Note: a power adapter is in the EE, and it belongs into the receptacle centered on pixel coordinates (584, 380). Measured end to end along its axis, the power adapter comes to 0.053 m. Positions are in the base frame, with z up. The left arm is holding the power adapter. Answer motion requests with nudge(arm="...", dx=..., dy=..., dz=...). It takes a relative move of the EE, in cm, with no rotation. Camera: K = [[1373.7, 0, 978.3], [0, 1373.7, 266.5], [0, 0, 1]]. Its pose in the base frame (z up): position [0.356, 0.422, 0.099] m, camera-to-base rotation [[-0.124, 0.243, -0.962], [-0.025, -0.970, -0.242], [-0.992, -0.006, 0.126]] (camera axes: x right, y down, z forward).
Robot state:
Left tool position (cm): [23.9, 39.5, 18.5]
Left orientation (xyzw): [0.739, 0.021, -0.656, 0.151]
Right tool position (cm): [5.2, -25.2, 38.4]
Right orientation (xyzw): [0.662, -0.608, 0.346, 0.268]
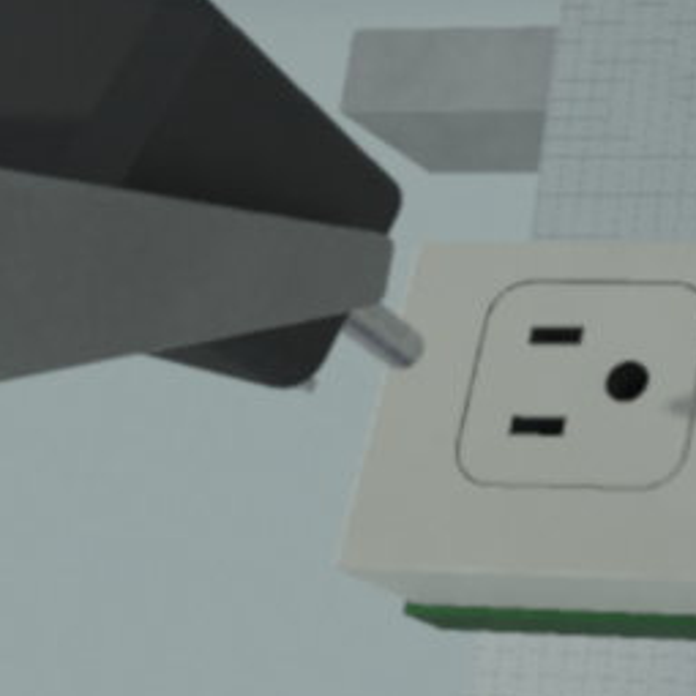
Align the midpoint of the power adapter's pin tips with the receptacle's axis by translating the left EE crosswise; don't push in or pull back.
nudge(arm="left", dx=-0.5, dy=0.6, dz=-1.2)
